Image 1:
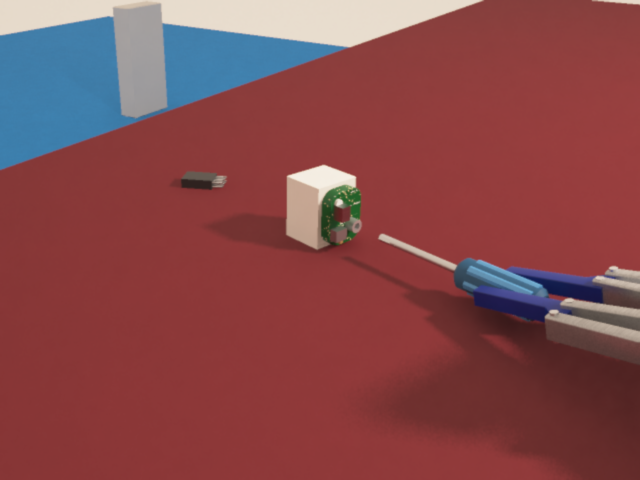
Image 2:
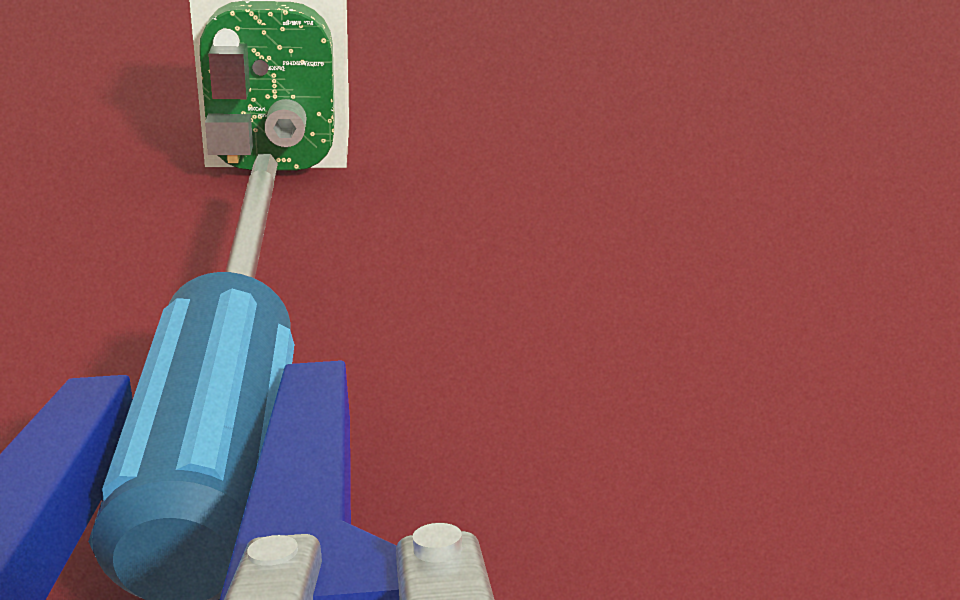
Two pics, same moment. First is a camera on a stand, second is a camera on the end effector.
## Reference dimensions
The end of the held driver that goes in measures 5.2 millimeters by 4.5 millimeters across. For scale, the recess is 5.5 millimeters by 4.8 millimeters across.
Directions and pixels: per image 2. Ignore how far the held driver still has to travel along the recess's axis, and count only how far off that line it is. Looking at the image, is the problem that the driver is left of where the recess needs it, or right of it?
It's left of it.
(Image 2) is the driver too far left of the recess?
yes
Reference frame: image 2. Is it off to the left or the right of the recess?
left
